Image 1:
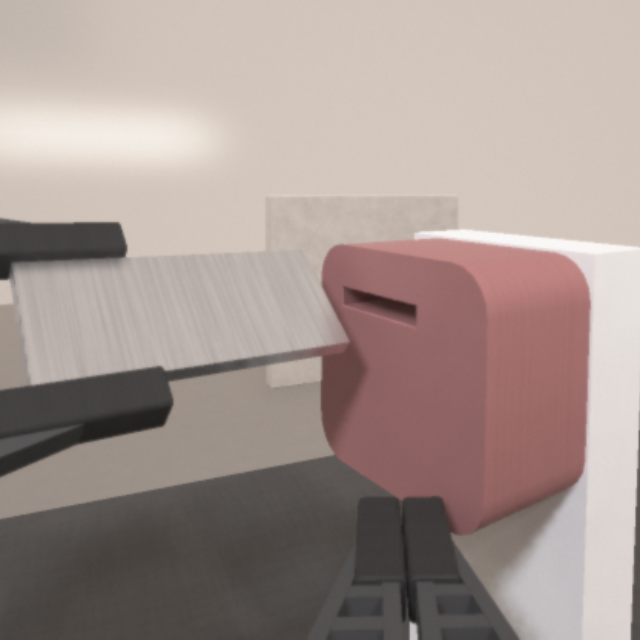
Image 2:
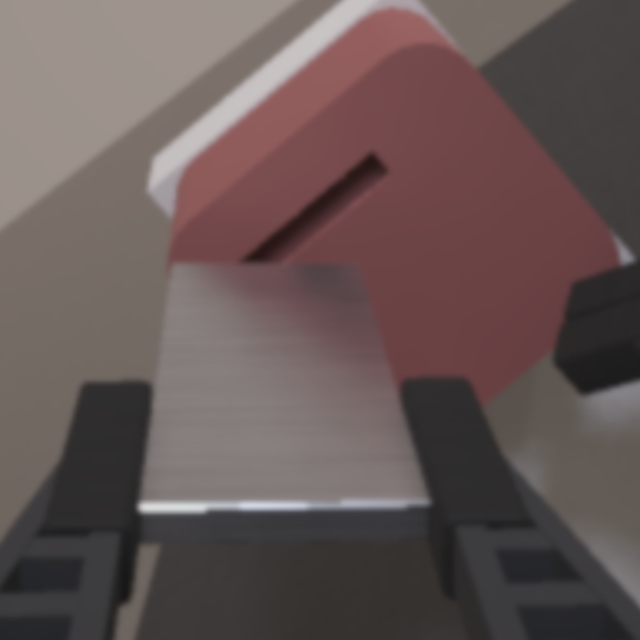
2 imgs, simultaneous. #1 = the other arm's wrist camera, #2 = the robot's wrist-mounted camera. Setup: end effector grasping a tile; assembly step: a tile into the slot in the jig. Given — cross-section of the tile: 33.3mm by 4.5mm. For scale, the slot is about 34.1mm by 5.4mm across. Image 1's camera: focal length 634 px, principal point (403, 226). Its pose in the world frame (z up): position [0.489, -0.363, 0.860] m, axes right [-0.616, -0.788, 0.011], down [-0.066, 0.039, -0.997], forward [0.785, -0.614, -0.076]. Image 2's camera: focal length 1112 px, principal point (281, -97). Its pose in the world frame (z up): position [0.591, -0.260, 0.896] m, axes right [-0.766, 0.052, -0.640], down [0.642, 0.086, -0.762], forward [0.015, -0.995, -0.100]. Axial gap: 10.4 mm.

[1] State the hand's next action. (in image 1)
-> Turn the tile 40.6° anticlockwise, as seen from its back end. Move the tile 4 mm toward the bottom of the picture and 10 mm toward the viewer. Then guide it straight in.
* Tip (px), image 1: (322, 298)
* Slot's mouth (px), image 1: (376, 305)
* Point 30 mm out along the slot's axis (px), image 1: (275, 319)
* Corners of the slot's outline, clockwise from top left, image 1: (342, 286), (416, 306), (415, 327), (342, 305)
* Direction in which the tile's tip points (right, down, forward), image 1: [0.78, -0.02, 0.62]
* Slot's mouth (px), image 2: (312, 220)
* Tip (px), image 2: (265, 275)
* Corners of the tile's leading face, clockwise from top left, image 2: (172, 263), (358, 262), (357, 287), (172, 288)
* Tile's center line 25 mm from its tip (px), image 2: (270, 338)
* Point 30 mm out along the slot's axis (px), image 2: (326, 289)
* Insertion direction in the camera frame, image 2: [-0.05, -0.09, 0.99]
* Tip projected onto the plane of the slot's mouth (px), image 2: (263, 252)
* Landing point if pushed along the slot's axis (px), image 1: (354, 294)
